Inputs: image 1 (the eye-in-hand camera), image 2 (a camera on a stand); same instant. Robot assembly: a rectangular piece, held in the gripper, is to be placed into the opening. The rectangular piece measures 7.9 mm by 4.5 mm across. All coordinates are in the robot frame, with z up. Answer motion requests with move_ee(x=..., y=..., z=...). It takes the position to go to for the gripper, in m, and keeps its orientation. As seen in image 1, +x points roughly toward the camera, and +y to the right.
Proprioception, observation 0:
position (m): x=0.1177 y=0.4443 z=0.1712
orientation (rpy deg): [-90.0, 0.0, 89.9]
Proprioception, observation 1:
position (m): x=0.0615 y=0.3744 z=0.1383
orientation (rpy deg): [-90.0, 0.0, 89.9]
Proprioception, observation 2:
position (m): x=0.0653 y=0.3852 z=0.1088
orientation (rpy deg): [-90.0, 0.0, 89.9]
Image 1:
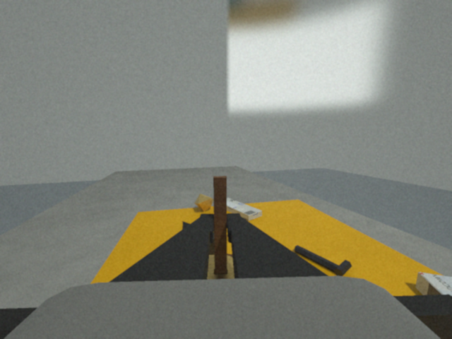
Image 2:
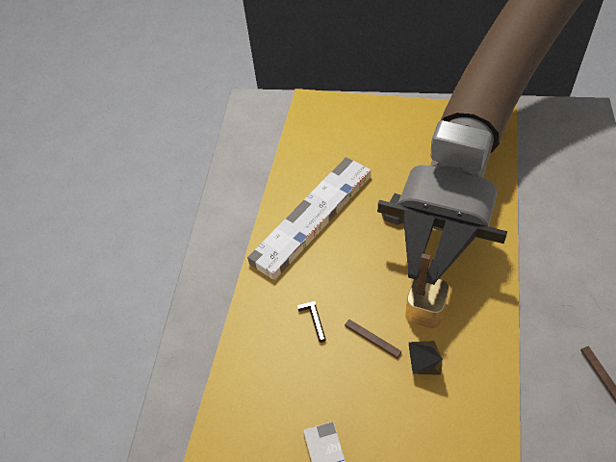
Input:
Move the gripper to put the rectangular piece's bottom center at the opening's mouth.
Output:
move_ee(x=0.0654, y=0.3852, z=0.1086)
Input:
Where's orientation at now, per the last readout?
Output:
[-90.0, 0.0, 89.9]
